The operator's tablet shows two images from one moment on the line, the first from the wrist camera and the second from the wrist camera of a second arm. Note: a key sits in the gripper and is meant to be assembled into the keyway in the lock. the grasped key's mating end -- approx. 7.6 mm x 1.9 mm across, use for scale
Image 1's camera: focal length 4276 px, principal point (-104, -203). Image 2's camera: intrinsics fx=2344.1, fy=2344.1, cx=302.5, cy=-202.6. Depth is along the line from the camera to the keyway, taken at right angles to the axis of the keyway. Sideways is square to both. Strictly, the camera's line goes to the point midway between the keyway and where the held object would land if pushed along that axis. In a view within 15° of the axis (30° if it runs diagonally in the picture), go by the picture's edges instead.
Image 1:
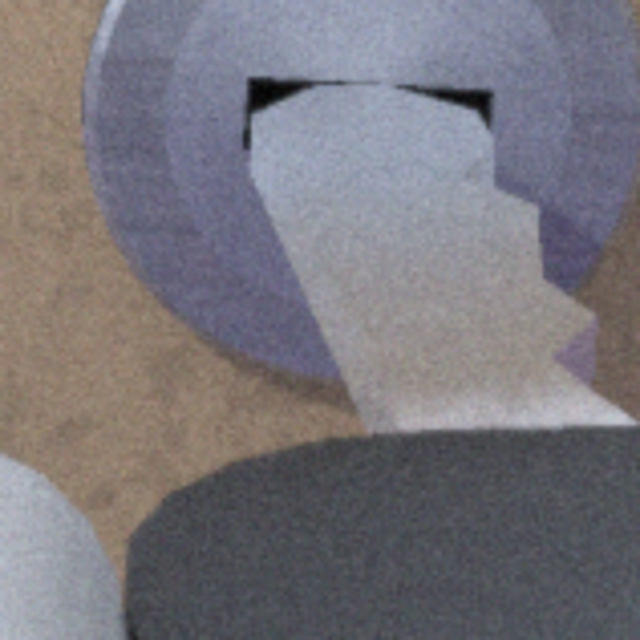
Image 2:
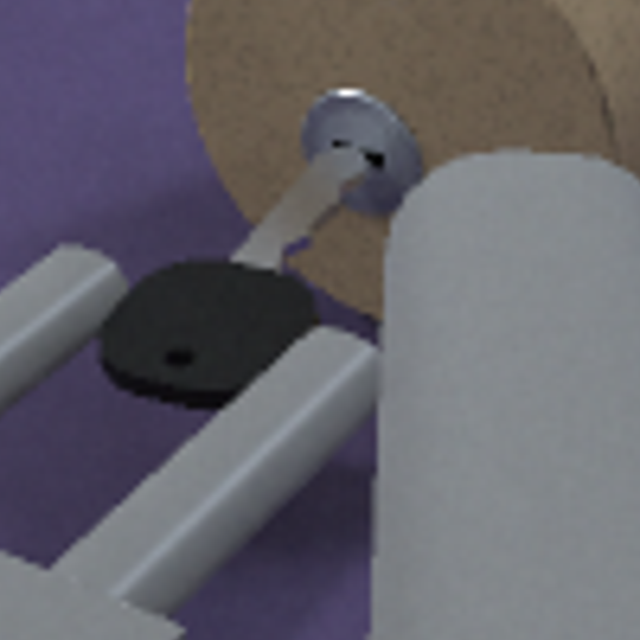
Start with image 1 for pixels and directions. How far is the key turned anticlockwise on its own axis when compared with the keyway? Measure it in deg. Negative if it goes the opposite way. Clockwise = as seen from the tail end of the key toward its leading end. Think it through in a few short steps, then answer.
Across its leading end, its midline runs from (316, 112) to (383, 111)
Matched to the keyway, that would run from (316, 111) to (383, 113)
So it's rolled about 3° anticlockwise
Answer: 3
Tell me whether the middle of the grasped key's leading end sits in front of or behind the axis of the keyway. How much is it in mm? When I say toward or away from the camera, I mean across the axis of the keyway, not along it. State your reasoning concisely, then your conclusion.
Image 1: leading end at (349, 112), keyway at (367, 119)
Image 2: leading end at (353, 152), keyway at (358, 155)
Let g be the gap along the axis, d the offset away from image 1's camera, and s the offset to the right in image 1
s ≈ -0.5 mm
In image 1 it looks -0.4 mm out along the axis: 0.28 g + 0.96 d + 0.01 s = -0.4
In image 2 it looks 0.3 mm out along the axis: 0.66 g + 0.37 d - 0.65 s = 0.3
Solving: g = 0.2 mm, d = -0.5 mm
Answer: In front, 0.5 mm
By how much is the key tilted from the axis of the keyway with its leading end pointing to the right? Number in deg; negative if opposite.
-4
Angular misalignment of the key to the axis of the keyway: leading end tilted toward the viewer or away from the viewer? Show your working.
Leading end at (349, 112)
30 mm back along its center line: (544, 471)
If it were straight, that would be at (444, 418)
The difference has a component of 81.6 px away from the viewer
At about 35.82 px/mm, that's 81.6 / 35.82 = 2.3 mm
Its tail end leans asin(2.3 / 30) = 4° that way, so its leading end points toward the viewer
Answer: Toward
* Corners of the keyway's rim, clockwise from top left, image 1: (247, 76), (493, 90), (487, 163), (242, 149)
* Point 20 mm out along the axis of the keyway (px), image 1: (428, 308)
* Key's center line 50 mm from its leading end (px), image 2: (182, 365)
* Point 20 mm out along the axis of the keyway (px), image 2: (283, 223)
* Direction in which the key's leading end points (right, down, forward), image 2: [0.43, -0.39, 0.82]
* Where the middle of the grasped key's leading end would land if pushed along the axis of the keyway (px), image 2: (354, 151)
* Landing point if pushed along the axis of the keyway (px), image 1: (349, 109)
